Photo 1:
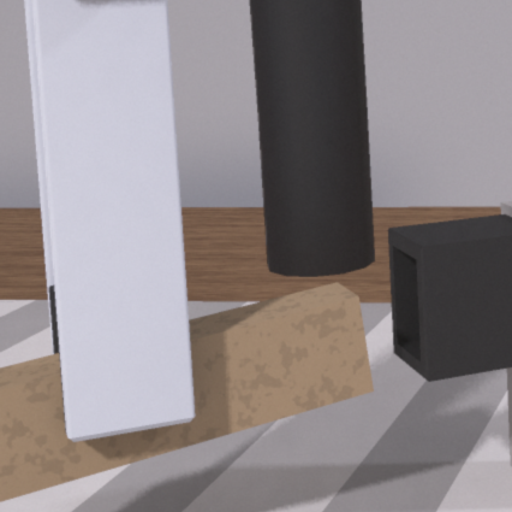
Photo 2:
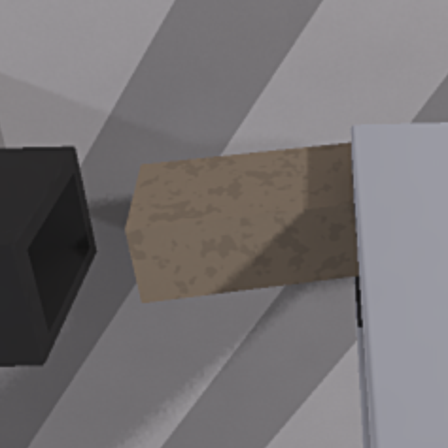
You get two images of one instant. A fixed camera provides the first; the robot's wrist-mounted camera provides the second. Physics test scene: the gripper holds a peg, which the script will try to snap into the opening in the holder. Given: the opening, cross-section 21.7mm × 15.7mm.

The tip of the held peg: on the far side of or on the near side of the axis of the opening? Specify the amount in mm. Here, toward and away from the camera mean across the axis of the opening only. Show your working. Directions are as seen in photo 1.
Photo 1: tip at [355, 335], opening at [406, 302]
Photo 2: tip at [141, 230], opening at [62, 248]
Let g be the gap along the axis, d the offset away from photo 1's camera, and s the offset downward in photo 1
s ≈ 5.2 mm
In photo 1 it looks 11.3 mm out along the axis: 0.95 g + 0.3 d = 11.3
In photo 2 it looks -2.6 mm across the axis (down is positive): 0.62 d - 0.78 s = -2.6
Solving: g = 11.2 mm, d = 2.3 mm
So: Far side, 2.3 mm
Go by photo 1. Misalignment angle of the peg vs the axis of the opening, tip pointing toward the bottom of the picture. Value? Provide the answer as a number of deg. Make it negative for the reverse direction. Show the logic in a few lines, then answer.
Tip at [355, 335]
50 mm back along its center line: [106, 404]
If it were straight, that would be at [101, 375]
The difference has a component of 29.6 px toward the bottom of the picture
At about 5.3 px/mm, that's 29.6 / 5.3 = 5.6 mm
Its back end leans asin(5.6 / 50) = 6° that way, so its tip points toward the top of the picture
So: -6
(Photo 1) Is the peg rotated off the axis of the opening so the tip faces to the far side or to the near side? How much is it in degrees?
0 deg
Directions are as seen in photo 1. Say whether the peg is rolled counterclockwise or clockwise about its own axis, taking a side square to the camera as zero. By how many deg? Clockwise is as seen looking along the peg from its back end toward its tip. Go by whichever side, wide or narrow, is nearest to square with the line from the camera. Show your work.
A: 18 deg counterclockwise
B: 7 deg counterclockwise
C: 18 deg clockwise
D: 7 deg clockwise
Across its tip, its midline runs from [347, 289] to [362, 382]
Square to the camera, that would run from [343, 288] to [367, 383]
So it's rolled about 18° clockwise
So: C
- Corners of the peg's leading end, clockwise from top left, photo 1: [337, 282], [358, 296], [373, 391], [351, 373]
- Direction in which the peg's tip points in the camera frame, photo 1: [0.87, -0.19, 0.45]
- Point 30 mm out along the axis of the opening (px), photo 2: [250, 243]
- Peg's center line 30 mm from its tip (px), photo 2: [319, 210]
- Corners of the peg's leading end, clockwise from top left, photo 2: [140, 164], [154, 231], [141, 303], [125, 229]
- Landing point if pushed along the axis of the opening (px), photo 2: [73, 232]
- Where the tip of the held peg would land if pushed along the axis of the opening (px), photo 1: [406, 328]
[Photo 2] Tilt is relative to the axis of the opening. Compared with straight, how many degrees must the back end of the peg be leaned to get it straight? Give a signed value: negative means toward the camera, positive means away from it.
-4°
